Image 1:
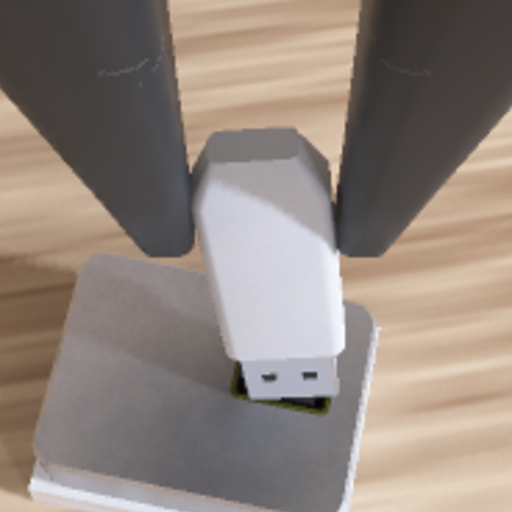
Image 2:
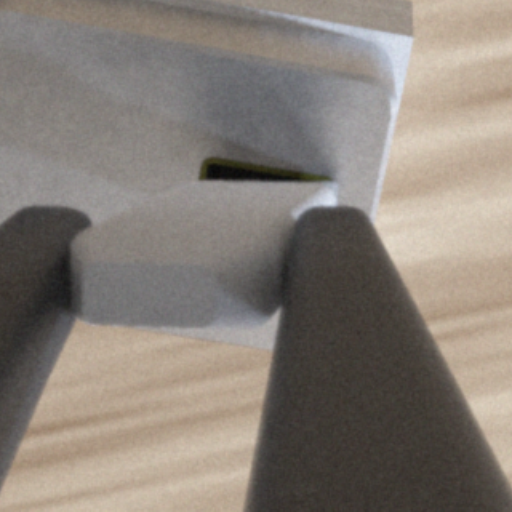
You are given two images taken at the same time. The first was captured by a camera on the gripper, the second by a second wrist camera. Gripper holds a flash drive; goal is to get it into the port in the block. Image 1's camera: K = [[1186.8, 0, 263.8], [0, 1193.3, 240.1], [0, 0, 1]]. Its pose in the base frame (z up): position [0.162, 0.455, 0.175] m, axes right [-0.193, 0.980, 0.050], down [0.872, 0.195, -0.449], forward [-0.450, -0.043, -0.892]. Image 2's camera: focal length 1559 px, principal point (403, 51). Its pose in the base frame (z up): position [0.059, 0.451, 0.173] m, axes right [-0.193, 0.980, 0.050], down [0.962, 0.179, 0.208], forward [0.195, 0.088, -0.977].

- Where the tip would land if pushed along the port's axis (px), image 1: (292, 386)
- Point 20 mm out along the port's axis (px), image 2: (254, 279)
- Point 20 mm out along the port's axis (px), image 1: (290, 340)
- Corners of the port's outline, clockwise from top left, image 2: (207, 161), (331, 183), (322, 228), (199, 207)
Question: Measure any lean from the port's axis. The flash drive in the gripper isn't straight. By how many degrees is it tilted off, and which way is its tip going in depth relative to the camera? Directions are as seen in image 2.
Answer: 13°, tip away from the camera
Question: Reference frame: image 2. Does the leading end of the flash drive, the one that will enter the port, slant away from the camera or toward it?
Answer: away
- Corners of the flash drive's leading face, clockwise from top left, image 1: (249, 371), (337, 367), (338, 396), (249, 400)
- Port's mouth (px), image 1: (282, 384)
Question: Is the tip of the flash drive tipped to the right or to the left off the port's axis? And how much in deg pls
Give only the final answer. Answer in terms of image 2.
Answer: 10° right
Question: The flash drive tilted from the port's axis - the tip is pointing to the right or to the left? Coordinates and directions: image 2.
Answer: Right
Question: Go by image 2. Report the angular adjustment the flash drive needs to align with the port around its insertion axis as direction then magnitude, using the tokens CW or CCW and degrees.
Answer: CW 11
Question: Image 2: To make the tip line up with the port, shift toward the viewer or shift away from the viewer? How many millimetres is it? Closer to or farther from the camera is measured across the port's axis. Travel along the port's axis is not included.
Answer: 0.0 mm
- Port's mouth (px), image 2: (265, 195)
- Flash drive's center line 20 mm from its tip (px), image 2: (236, 232)
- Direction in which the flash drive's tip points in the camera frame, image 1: [0.10, 0.60, 0.80]
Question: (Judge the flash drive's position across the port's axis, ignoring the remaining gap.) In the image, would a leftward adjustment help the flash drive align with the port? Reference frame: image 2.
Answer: Yes
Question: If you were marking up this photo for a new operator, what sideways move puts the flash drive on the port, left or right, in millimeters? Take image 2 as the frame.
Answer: Left, 1.4 mm
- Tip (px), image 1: (293, 383)
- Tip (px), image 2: (278, 202)
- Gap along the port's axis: 1.4 mm
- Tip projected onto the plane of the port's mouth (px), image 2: (279, 197)
